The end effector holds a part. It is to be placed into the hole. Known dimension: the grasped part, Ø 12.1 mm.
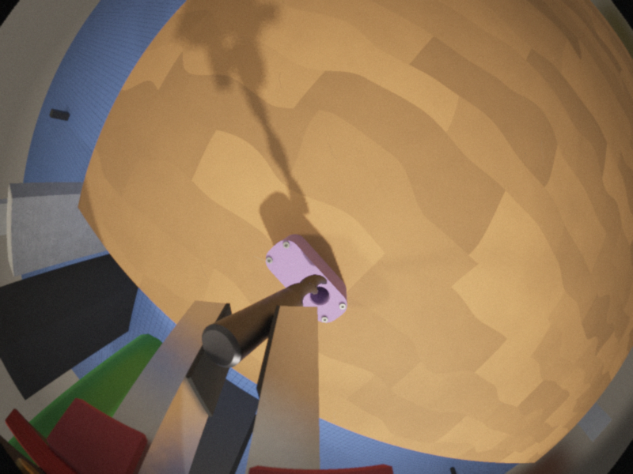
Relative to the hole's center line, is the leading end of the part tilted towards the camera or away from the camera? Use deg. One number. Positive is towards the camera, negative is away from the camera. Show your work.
Leading end at [319, 279]
50 mm back along its center line: [298, 294]
If it were straight, that would be at [310, 311]
The difference has a component of 12.1 px towards the camera
At about 1.78 px/mm, that's 12.1 / 1.78 = 6.8 mm
Its rear end leans asin(6.8 / 50) = 8° that way, so its leading end points away from the camera
Answer: -8

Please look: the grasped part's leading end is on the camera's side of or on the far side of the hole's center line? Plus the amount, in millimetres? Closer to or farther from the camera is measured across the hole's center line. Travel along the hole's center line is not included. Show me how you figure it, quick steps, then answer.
Leading end at [319, 279], hole at [319, 295]
Gap along the axis ≈ 8.5 mm
Pushed straight in, it lands at [320, 275]
Its miss has a component of 19.7 px towards the camera
Scale that way ≈ 1.24 px/mm
Offset = 19.7 / 1.24 = 15.9 mm
Answer: 15.9 mm to the camera's side

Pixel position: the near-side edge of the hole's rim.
[321, 286]

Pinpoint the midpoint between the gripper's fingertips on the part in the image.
[256, 325]

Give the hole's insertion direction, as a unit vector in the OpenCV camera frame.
[0.11, -0.14, 0.98]

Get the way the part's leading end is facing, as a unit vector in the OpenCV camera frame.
[0.23, 0.03, 0.97]

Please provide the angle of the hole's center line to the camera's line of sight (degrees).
24
